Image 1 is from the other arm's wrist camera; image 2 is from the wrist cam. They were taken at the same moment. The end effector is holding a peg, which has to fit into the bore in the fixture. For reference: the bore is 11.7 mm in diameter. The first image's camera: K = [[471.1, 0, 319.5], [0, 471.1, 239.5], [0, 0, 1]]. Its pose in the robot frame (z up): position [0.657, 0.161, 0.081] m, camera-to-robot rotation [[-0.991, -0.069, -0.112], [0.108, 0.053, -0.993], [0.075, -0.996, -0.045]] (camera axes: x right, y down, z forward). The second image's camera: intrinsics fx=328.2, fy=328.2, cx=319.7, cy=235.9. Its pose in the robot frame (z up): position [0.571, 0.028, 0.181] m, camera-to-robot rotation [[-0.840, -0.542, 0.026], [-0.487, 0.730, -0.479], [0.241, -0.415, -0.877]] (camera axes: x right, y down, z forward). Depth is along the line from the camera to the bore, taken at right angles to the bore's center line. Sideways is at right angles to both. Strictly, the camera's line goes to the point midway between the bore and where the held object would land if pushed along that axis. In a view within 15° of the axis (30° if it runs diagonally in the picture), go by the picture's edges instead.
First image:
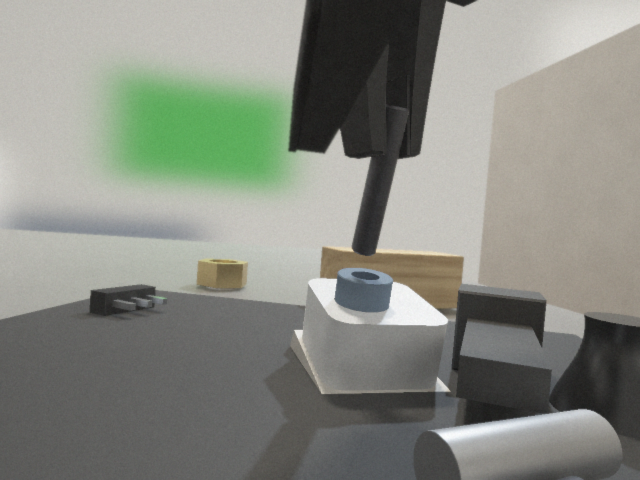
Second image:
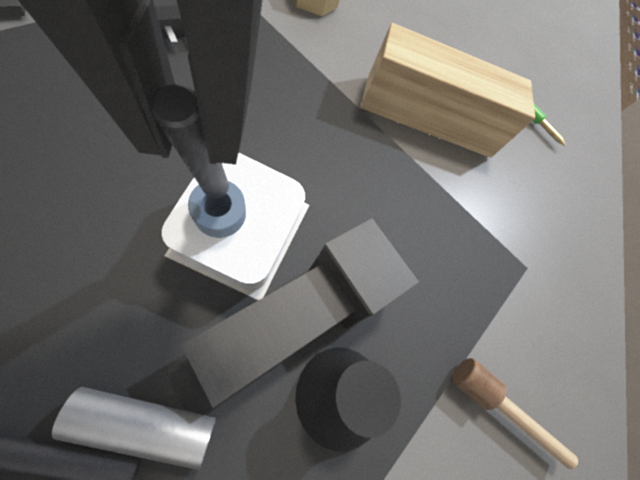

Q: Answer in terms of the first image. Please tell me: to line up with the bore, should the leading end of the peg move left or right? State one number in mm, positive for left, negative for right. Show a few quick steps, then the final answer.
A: Leading end at (363, 251), bore at (365, 275)
Gap along the axis ≈ 9.0 mm
Pushed straight in, it lands at (360, 272)
Its miss has a component of 5.7 px left
Scale that way ≈ 2.46 px/mm
Offset = 5.7 / 2.46 = 2.3 mm
Answer: -2.3
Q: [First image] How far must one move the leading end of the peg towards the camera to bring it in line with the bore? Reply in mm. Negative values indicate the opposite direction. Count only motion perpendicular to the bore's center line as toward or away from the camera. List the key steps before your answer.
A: The first image: leading end at (363, 251), bore at (365, 275)
The second image: leading end at (215, 186), bore at (216, 203)
Let g be the gap along the axis, d the offset away from the first image's camera, and s the offset to the right in the first image
s ≈ -2.3 mm
In the first image it looks 9.4 mm out along the axis: 0.96 g + 0.27 d = 9.4
In the second image it looks 1.6 mm across the axis (right is positive): 0.91 d + 0.41 s = 1.6
Solving: g = 9.0 mm, d = 2.8 mm
Answer: 2.8
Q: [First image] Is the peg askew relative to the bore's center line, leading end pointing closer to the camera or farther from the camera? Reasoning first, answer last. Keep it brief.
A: If it were straight, the peg would be seen about 77° from end-on
It's seen about 72° from end-on
Its tail end leans 77 - 72 = 5° closer to the camera, so its leading end points farther from the camera
Answer: Farther
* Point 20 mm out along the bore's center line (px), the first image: (372, 227)
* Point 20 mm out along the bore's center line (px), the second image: (209, 182)
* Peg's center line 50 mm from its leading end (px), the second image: (184, 122)
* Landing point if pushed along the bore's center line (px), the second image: (218, 195)
